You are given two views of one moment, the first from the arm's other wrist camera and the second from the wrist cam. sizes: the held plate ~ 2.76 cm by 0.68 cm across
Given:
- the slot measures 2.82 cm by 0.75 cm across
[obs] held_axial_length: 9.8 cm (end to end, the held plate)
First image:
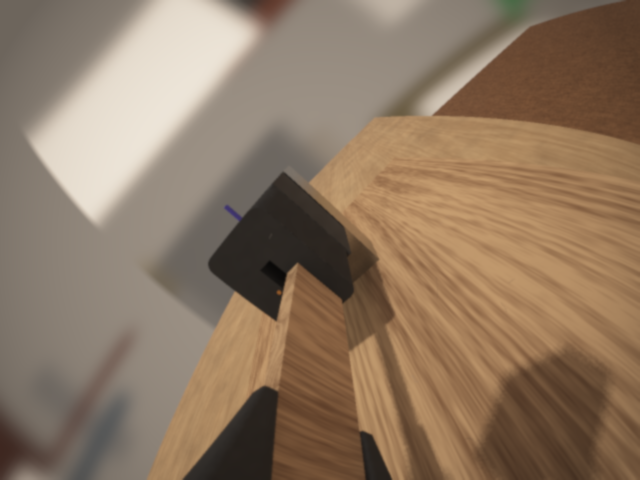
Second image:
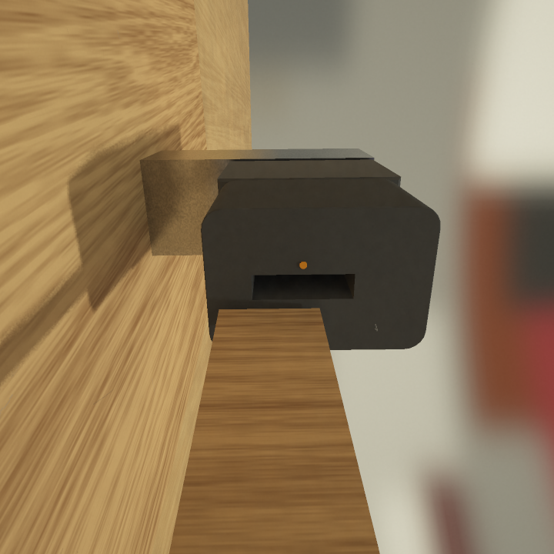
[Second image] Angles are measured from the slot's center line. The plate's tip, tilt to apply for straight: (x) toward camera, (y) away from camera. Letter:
y
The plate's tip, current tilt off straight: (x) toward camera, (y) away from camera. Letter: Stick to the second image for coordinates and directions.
x
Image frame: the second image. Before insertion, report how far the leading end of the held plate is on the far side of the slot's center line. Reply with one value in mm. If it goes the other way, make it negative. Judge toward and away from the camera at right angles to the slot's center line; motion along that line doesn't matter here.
8
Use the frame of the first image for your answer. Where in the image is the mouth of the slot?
[288, 283]
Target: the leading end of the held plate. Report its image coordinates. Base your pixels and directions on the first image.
[315, 286]
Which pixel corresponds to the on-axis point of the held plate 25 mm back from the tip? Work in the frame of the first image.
[314, 319]
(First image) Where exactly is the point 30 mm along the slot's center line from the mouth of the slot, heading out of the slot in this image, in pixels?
[280, 325]
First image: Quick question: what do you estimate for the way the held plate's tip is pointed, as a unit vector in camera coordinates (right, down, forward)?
[0.00, -0.34, 0.94]
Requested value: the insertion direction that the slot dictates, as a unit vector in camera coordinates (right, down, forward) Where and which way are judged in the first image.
[0.00, -0.38, 0.93]
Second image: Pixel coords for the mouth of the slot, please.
[303, 287]
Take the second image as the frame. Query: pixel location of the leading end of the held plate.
[269, 319]
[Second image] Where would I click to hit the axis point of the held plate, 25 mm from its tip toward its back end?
[270, 375]
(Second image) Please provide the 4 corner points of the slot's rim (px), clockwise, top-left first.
[251, 275], [355, 274], [353, 298], [252, 299]
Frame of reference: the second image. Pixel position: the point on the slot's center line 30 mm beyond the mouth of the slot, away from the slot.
[311, 345]
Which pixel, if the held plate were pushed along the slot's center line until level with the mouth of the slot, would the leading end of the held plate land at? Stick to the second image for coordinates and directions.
[269, 315]
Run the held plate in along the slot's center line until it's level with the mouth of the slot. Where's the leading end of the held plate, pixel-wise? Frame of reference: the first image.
[315, 284]
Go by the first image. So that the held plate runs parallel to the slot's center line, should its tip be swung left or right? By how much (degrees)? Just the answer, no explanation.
0°
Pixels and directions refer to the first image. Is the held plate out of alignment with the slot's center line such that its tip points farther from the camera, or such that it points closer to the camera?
Farther
